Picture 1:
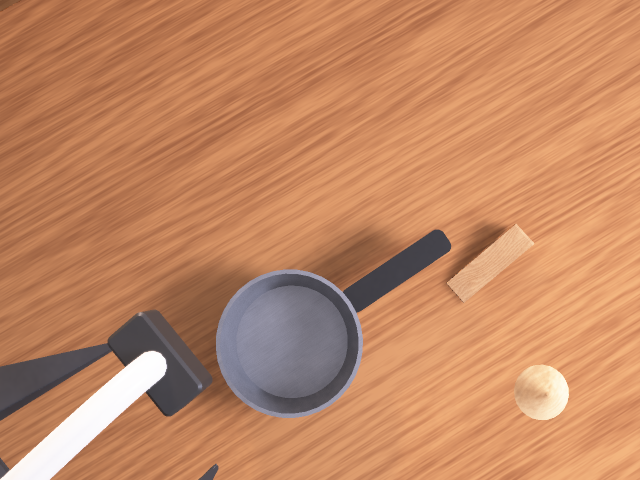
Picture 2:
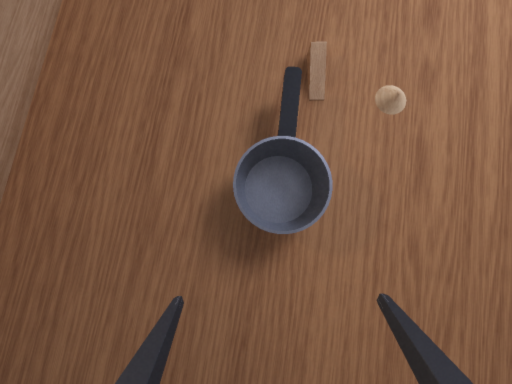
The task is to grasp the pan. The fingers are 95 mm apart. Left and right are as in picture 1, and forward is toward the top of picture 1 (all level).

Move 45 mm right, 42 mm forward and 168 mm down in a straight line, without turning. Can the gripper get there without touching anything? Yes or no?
No
